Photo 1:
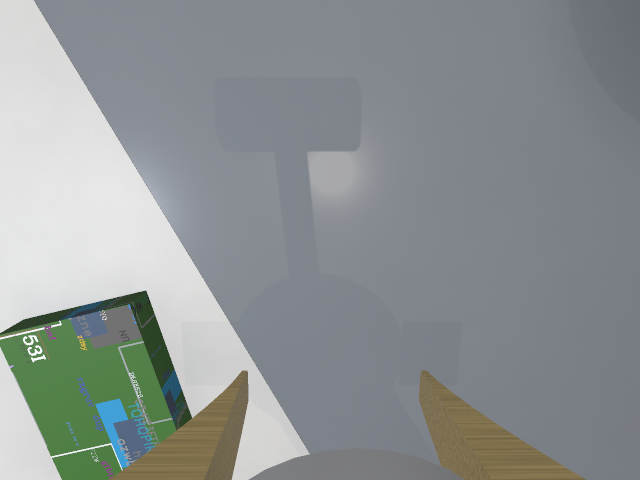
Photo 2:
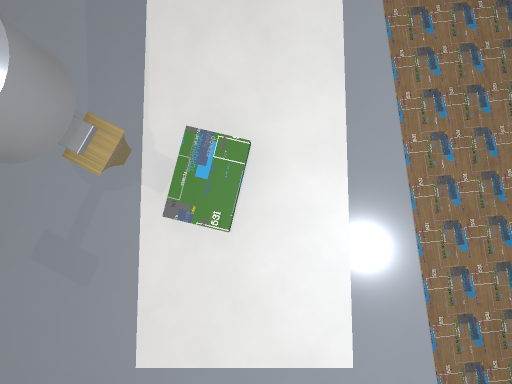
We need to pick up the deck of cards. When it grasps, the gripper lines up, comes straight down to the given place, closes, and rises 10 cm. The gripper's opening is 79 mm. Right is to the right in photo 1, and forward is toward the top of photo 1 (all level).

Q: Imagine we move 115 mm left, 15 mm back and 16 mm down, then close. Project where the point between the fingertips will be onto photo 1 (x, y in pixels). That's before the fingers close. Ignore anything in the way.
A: [103, 394]

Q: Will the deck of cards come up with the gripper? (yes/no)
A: yes

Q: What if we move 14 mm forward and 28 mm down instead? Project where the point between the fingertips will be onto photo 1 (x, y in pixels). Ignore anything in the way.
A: [331, 330]

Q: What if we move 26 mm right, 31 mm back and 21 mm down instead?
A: [380, 413]

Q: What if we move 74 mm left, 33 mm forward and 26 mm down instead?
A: [185, 296]

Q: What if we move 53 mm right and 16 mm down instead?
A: [438, 365]

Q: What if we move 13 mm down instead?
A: [333, 369]

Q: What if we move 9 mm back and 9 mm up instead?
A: [335, 415]
